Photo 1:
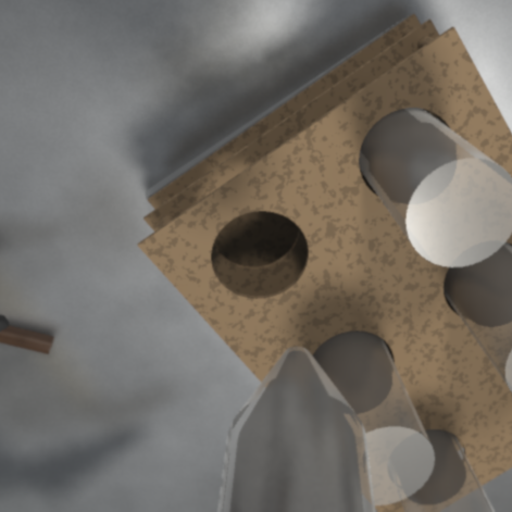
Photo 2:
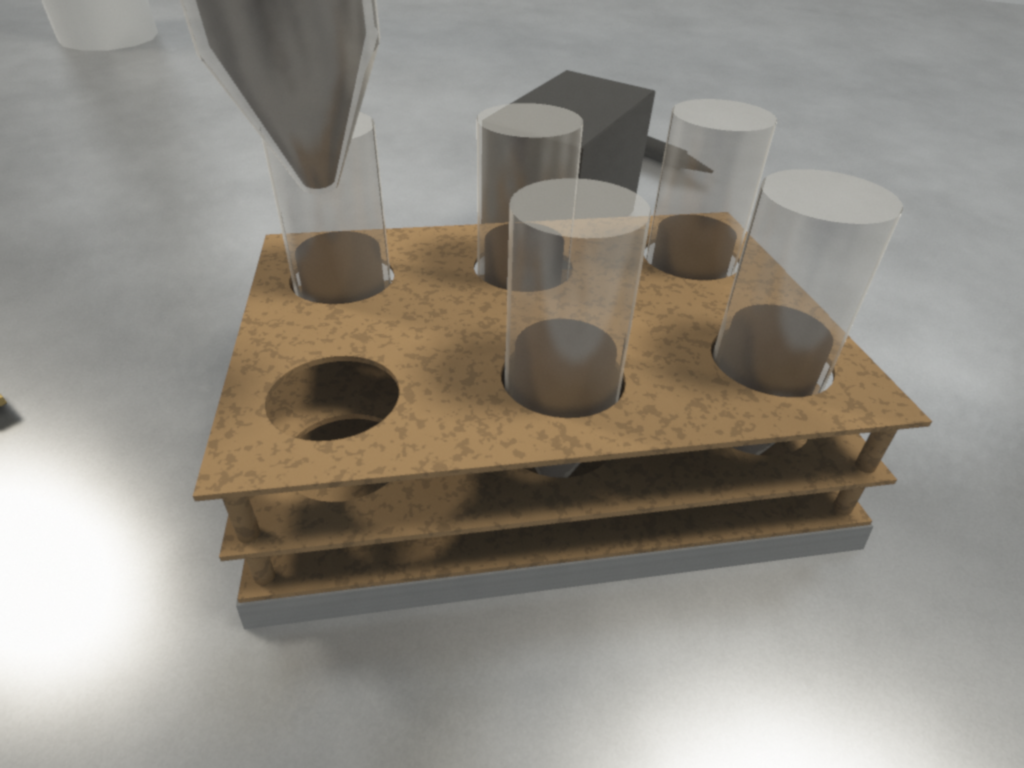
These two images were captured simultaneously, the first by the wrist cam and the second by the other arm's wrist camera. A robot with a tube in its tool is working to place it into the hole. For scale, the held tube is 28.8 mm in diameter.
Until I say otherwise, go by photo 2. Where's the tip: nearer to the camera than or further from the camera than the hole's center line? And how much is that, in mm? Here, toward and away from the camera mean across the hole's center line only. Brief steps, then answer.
Photo 2: tip at (319, 183), hole at (333, 395)
Photo 1: tip at (296, 358), hole at (260, 256)
Let g be the gap along the axis, d the offset away from photo 2's camera, and s the offset to the right in photo 2
s ≈ 4.9 mm
In photo 2 it looks 40.1 mm out along the axis: 0.77 g + 0.63 d - 0.01 s = 40.1
In photo 1 it looks 26.1 mm out along the axis: 0.46 g - 0.5 d + 0.73 s = 26.1
Solving: g = 50.8 mm, d = 1.7 mm
Final answer: 1.7 mm further

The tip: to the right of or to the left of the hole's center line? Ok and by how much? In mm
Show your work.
Tip at (319, 183), hole at (333, 395)
Gap along the axis ≈ 50.3 mm
Pushed straight in, it lands at (353, 386)
Its miss has a component of 21.2 px to the right
Scale that way ≈ 4.32 px/mm
Offset = 21.2 / 4.32 = 4.9 mm
Final answer: 4.9 mm right

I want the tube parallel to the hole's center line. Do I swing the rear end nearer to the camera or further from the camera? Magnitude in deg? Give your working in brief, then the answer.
If it were straight, the tube would be seen about 68° from end-on
It's seen about 60° from end-on
Its rear end leans 68 - 60 = 8° nearer to the camera, so its tip points further from the camera
Final answer: 8 deg further

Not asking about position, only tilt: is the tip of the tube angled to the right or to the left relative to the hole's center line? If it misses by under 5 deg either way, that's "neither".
neither

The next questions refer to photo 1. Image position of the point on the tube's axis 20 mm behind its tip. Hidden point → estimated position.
(296, 420)

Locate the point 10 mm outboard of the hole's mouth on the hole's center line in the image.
(263, 271)

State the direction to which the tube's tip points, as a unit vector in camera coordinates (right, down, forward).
[0.00, -0.43, 0.90]

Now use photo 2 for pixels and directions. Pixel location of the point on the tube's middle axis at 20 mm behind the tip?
(297, 77)

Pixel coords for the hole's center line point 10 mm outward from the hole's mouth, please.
(326, 361)

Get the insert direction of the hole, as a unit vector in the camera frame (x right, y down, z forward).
[-0.02, 0.77, 0.64]

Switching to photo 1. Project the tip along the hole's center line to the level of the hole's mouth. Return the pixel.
(275, 261)

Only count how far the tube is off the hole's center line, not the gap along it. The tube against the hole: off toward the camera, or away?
away

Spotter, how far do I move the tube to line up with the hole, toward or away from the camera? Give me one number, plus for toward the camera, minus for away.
+3.1 mm

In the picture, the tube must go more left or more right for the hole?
More left

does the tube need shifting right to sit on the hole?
no
